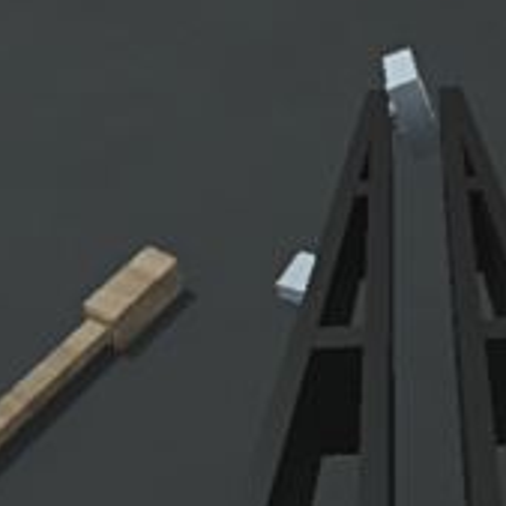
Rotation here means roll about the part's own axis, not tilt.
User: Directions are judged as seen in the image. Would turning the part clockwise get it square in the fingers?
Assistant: Yes
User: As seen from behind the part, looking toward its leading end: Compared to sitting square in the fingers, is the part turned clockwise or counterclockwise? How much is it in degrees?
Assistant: Counterclockwise, 17°
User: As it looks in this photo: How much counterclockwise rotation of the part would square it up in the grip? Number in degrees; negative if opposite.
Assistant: -17
